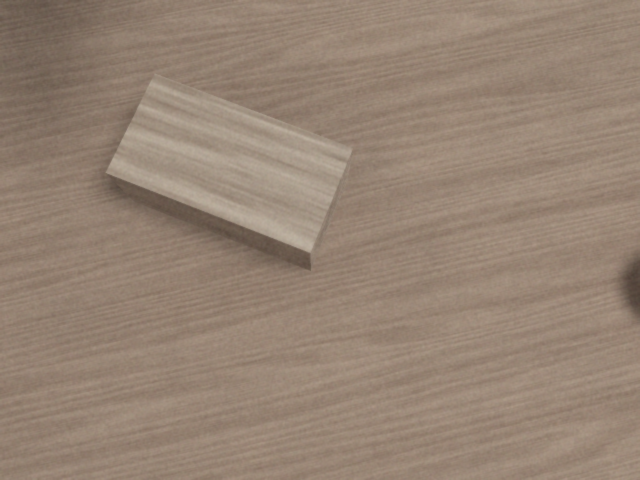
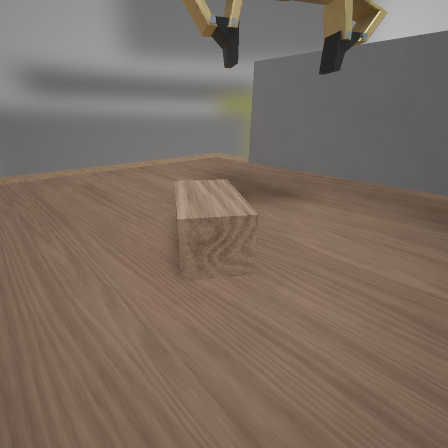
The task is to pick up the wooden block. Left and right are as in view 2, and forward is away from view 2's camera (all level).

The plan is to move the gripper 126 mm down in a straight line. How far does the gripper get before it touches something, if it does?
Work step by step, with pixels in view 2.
Path of the gripper's tip: (282, 69) to (268, 212)
Height above the table: 135 mm to 9 mm
After 92 mm, a finger hits the wooden block at (226, 179).
Answer: About 92 mm
